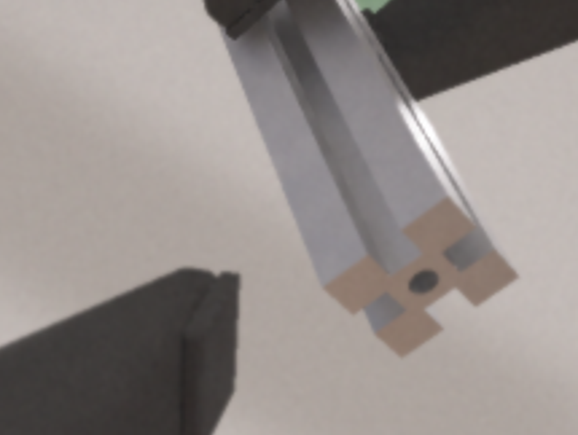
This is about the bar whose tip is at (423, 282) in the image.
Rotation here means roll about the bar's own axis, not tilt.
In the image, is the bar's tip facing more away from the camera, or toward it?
toward
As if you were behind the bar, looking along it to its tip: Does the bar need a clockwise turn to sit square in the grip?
yes
